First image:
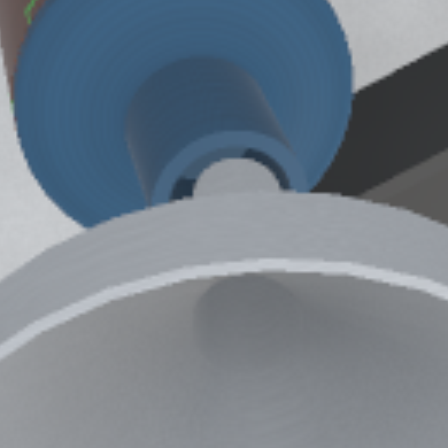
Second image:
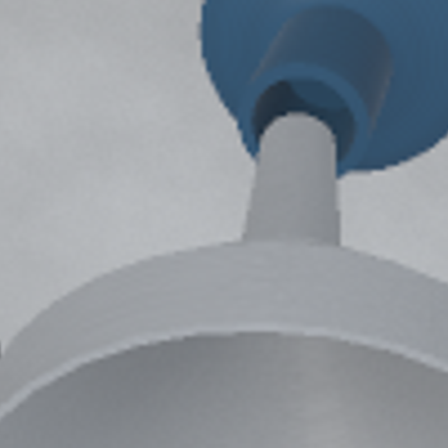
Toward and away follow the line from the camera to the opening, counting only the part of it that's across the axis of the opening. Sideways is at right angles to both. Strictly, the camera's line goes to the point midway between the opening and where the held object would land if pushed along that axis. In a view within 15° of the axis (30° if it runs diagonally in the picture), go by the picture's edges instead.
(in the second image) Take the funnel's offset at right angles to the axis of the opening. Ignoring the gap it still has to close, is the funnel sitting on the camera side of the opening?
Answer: No

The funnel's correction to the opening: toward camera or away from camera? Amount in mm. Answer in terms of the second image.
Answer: Toward camera, 2 mm.

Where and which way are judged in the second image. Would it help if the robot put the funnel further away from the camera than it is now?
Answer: No

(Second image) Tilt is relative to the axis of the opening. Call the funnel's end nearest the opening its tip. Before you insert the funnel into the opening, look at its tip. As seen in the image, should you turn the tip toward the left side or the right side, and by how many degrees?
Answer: The right side, 10 degrees

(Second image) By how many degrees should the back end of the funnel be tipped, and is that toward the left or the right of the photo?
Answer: 10°, toward the left.

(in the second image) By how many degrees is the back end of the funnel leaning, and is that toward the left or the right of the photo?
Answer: 10°, toward the right.
